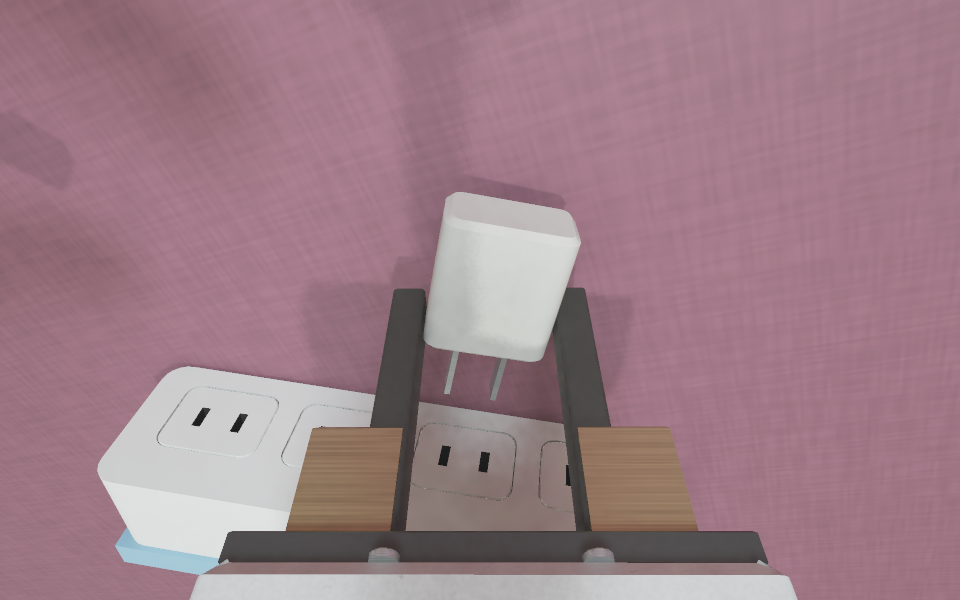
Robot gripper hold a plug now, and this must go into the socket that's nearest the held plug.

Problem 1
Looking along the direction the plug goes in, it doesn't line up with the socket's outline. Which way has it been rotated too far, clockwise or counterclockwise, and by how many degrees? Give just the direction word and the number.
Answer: counterclockwise 7

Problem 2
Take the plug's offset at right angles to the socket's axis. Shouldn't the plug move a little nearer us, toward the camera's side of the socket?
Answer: No

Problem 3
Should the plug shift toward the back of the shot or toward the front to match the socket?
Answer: Toward the back

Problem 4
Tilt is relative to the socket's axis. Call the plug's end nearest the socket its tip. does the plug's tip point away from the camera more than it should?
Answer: no

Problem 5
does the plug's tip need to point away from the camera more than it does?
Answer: yes

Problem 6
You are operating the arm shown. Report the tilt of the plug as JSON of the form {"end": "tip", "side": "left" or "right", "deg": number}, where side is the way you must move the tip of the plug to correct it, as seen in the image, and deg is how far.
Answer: {"end": "tip", "side": "right", "deg": 6}

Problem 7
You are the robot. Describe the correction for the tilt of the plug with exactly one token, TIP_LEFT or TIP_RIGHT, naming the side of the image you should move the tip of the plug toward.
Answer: TIP_RIGHT
